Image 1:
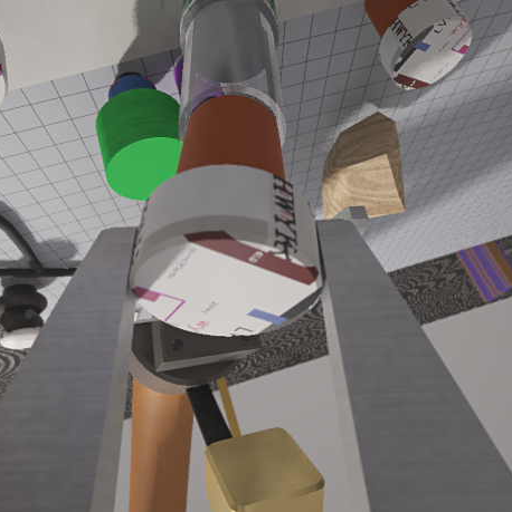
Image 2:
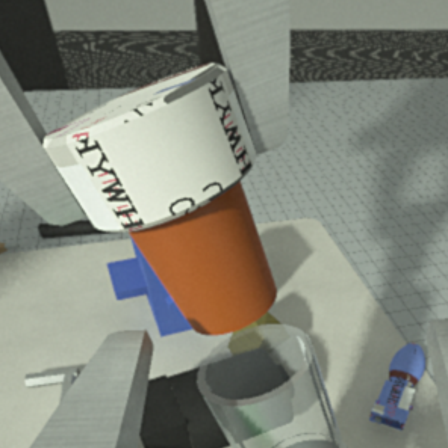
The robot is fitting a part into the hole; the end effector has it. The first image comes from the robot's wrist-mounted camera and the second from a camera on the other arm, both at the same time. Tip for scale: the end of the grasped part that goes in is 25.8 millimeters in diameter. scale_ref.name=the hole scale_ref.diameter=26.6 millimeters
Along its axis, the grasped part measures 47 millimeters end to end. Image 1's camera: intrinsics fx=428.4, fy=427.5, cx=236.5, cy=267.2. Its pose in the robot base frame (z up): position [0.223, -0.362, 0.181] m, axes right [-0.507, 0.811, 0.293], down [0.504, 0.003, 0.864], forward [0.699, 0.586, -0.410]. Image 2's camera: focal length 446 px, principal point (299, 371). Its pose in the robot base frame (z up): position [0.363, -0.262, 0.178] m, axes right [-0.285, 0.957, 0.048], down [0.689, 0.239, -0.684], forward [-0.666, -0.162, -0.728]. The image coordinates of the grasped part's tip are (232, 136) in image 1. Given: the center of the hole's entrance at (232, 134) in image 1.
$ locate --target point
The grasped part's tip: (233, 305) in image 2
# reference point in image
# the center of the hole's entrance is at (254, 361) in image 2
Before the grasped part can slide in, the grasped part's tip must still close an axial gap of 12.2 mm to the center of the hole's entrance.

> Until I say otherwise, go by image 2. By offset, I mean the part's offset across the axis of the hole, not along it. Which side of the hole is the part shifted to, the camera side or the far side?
The far side, 8.7 mm.
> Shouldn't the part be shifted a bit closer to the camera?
Yes
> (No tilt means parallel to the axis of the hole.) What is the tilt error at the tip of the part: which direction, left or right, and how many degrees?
Right, 3°
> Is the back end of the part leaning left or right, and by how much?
Left, 3°
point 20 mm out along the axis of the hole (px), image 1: (233, 183)
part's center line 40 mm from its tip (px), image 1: (226, 266)
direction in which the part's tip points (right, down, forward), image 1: [0.02, -0.82, 0.57]
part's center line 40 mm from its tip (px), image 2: (151, 139)
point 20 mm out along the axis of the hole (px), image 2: (225, 295)
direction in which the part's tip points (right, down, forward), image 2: [0.30, 0.71, 0.64]
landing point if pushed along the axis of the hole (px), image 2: (249, 342)
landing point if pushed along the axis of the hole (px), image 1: (231, 107)
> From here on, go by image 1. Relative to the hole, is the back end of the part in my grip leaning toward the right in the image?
No
